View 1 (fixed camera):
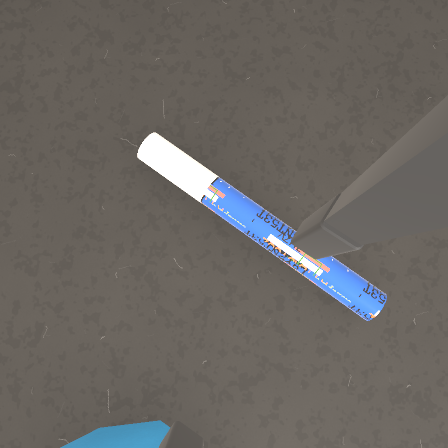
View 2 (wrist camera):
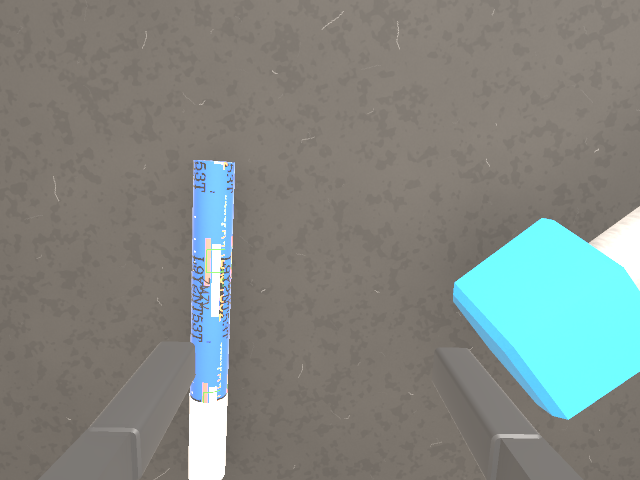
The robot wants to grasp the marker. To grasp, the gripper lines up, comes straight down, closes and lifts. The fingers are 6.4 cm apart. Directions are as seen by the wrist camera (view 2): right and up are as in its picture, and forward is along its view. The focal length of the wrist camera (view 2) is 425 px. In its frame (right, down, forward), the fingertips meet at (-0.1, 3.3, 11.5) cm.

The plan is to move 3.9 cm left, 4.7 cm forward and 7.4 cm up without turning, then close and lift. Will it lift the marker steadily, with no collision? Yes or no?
No

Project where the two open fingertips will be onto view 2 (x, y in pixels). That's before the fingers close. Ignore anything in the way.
(129, 130) and (298, 135)
